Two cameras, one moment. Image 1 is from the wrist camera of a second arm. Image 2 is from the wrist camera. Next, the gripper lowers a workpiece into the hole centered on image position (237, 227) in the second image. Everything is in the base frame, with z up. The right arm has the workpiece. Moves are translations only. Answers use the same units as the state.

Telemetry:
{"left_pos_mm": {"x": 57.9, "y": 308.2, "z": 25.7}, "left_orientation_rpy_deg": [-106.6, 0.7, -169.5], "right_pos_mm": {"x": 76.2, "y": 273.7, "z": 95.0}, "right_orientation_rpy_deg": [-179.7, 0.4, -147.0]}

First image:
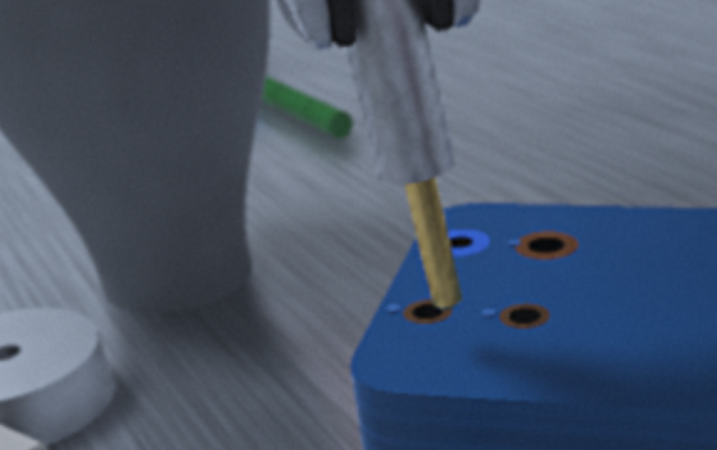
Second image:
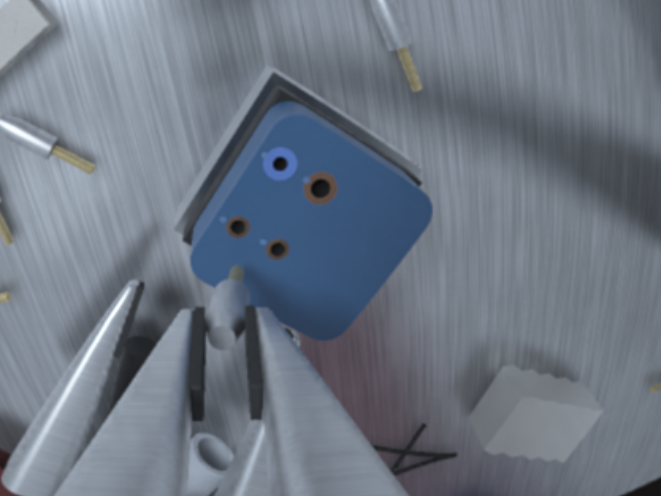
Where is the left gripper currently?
{"x": 57.9, "y": 308.2, "z": 25.7}

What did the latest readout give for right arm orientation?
[-179.7, 0.4, -147.0]
